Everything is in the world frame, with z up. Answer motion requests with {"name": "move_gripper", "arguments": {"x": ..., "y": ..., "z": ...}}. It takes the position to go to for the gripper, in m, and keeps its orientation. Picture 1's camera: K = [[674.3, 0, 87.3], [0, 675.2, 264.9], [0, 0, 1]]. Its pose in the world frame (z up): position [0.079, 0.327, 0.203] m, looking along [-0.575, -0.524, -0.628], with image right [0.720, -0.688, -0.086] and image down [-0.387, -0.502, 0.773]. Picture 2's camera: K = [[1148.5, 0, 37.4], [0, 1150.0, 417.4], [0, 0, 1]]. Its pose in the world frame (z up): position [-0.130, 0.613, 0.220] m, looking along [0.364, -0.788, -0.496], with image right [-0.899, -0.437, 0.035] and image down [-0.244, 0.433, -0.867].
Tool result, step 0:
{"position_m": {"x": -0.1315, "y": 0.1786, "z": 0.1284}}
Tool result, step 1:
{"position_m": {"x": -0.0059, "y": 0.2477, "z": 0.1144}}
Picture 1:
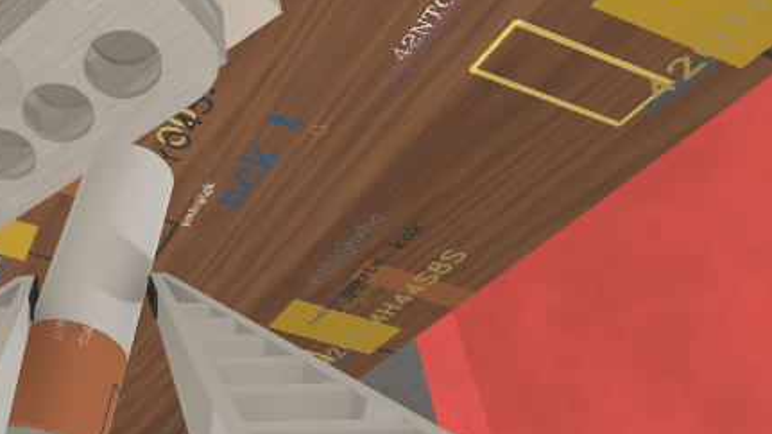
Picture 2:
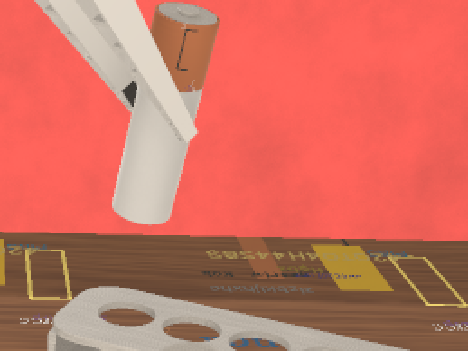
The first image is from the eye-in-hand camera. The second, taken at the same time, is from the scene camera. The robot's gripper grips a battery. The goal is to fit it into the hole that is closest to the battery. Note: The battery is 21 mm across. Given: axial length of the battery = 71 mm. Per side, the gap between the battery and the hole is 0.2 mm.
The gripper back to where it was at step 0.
{"name": "move_gripper", "arguments": {"x": -0.1315, "y": 0.1786, "z": 0.1284}}

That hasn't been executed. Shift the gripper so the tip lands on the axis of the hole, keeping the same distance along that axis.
{"name": "move_gripper", "arguments": {"x": -0.0058, "y": 0.2537, "z": 0.1144}}
